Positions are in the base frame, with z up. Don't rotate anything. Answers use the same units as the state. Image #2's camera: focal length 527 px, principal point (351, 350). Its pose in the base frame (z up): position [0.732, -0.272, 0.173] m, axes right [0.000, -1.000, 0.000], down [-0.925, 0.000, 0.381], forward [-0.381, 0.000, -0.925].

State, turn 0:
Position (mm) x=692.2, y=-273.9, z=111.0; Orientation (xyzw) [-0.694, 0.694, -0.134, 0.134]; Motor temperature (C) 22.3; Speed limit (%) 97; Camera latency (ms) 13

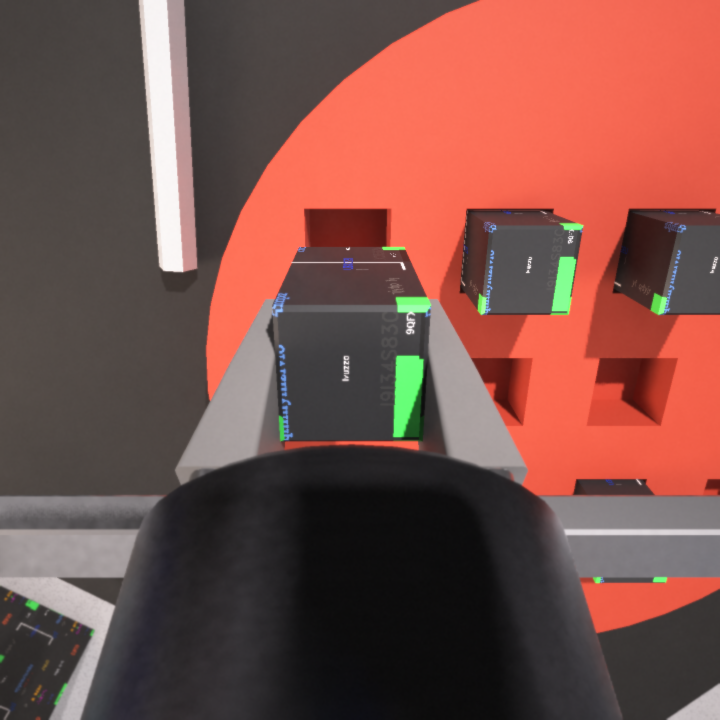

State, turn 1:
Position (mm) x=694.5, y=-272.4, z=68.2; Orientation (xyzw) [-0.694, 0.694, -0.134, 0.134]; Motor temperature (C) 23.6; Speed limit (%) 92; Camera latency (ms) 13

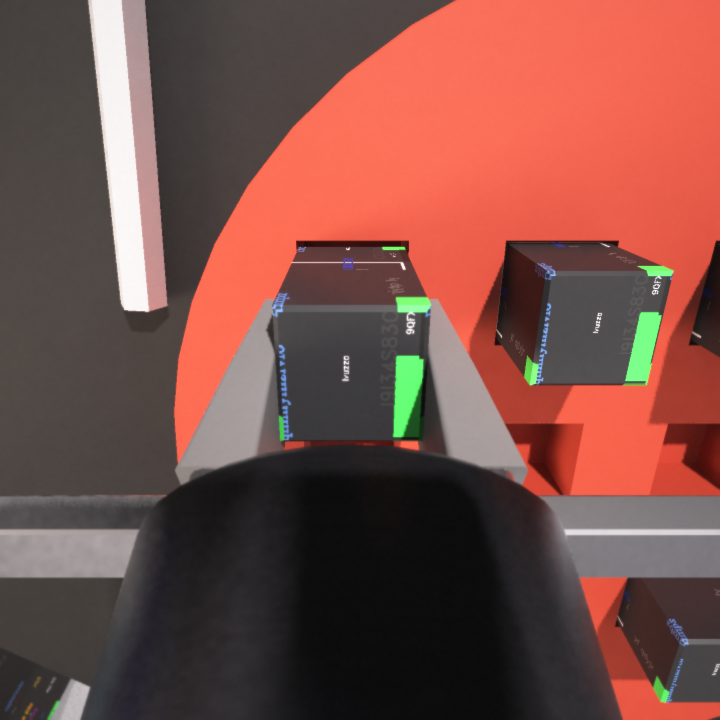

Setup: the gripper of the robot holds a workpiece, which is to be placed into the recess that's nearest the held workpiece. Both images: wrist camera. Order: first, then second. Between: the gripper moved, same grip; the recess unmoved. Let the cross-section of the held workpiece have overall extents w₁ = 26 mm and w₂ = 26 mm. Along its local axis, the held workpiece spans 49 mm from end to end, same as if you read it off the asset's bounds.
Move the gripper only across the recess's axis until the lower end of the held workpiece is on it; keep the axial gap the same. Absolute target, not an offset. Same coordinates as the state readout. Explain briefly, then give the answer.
Now at x=694.5, y=-272.4, z=68.2
Move by x=0.0, y=-0.2, z=0.0
x: 694.5 + 0.0 = 694.5
y: -272.4 - 0.2 = -272.6
z: 68.2 + 0.0 = 68.2
So: x=694.5, y=-272.6, z=68.2
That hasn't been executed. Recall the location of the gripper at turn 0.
x=692.2, y=-273.9, z=111.0
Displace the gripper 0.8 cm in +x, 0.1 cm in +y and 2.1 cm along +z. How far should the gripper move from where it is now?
x=8.0, y=1.0, z=21.0
